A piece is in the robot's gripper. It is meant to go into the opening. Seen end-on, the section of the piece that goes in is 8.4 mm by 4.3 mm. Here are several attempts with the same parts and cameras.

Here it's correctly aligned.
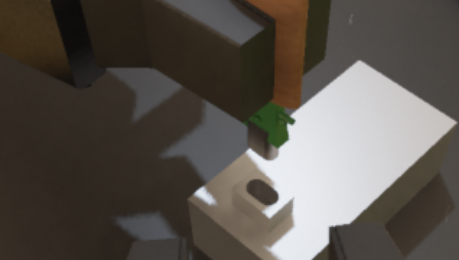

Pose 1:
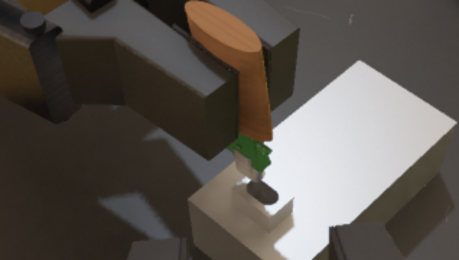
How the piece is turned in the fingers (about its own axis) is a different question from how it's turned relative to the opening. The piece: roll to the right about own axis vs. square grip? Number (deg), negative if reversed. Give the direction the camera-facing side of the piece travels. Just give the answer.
0

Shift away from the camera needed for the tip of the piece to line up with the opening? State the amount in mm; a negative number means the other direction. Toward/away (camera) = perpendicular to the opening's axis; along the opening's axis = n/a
-3

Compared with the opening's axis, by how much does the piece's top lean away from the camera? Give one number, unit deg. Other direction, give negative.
-4
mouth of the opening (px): (262, 192)
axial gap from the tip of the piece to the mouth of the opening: 5 mm
